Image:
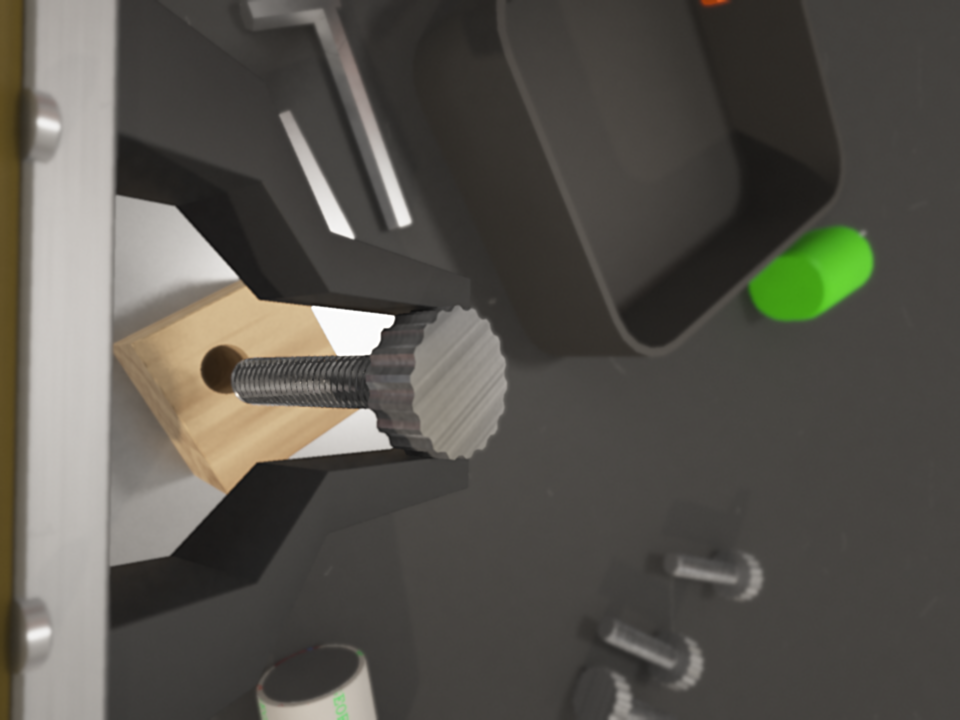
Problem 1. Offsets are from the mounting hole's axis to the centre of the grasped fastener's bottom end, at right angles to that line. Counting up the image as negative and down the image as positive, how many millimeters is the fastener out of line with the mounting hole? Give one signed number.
+1.7 mm
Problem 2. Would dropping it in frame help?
No
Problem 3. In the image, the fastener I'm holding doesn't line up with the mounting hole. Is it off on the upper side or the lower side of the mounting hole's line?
lower
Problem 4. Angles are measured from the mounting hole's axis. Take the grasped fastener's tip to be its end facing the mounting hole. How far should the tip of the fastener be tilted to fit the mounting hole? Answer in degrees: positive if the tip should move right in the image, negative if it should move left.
+18°
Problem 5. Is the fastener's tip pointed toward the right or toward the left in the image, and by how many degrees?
Toward the left, 18°
